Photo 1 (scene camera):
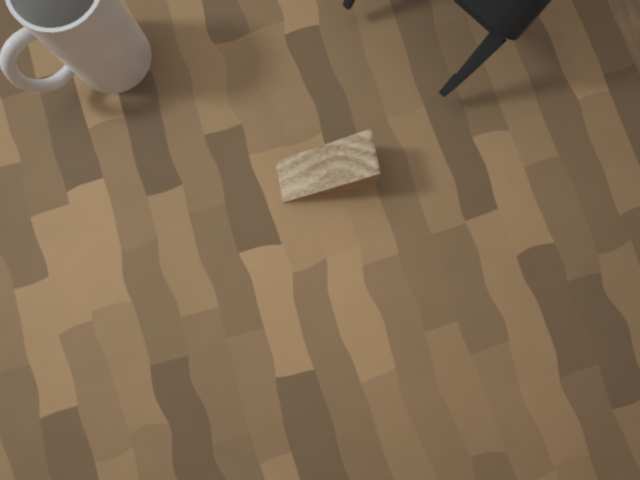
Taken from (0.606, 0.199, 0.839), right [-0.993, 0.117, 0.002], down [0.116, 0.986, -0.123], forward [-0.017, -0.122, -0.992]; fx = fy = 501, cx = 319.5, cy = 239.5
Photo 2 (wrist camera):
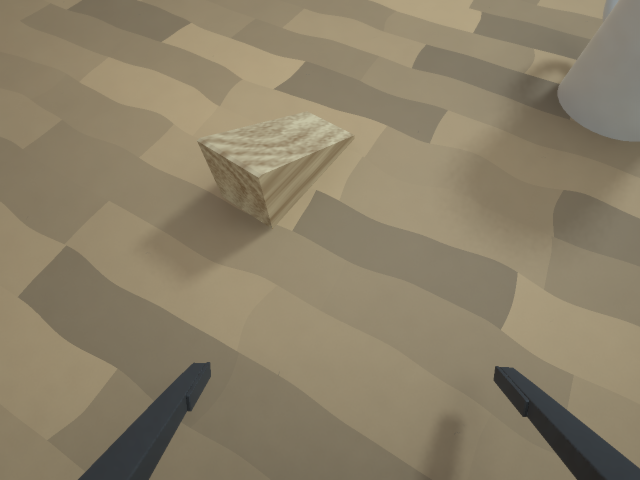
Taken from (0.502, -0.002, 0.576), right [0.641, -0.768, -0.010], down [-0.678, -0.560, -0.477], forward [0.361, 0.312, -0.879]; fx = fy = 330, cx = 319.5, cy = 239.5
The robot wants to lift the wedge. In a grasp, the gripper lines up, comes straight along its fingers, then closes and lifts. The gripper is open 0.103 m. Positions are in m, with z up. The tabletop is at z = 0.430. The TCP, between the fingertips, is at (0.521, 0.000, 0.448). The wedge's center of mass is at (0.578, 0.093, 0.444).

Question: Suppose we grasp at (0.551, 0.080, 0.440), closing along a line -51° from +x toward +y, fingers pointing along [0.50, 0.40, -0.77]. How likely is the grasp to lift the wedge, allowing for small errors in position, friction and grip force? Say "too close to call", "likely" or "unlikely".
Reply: unlikely
